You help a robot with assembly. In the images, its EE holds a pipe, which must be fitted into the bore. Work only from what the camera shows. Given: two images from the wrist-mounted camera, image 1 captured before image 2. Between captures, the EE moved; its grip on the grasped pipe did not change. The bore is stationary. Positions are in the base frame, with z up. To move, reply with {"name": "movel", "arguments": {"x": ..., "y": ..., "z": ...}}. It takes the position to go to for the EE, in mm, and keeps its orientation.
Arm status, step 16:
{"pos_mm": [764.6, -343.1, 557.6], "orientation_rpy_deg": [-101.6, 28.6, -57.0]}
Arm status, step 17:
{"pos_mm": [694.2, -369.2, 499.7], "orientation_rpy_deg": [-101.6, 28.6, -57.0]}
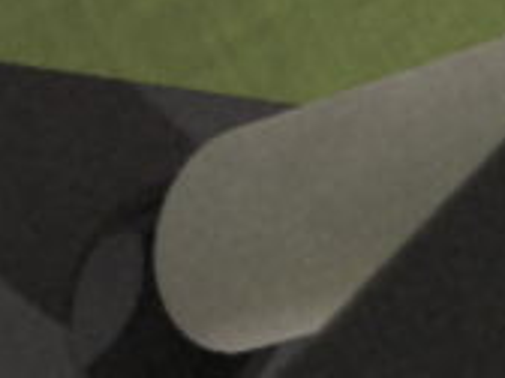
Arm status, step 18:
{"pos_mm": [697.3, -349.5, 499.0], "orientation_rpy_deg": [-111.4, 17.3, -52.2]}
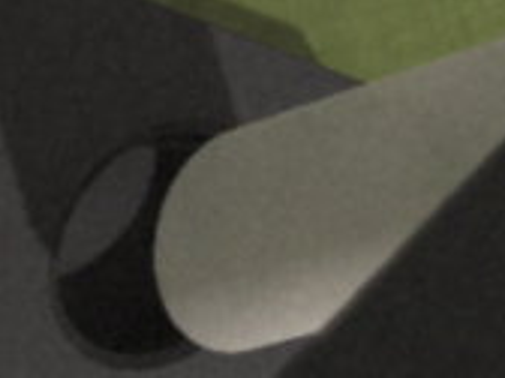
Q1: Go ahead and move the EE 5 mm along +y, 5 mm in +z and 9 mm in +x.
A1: {"name": "movel", "arguments": {"x": 706.3, "y": -344.5, "z": 504.0}}

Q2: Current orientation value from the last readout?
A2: [-111.4, 17.3, -52.2]

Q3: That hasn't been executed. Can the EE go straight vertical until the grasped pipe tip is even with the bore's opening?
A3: {"name": "movel", "arguments": {"x": 697.3, "y": -349.5, "z": 484.6}}

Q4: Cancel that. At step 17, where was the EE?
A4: [694.2, -369.2, 499.7]
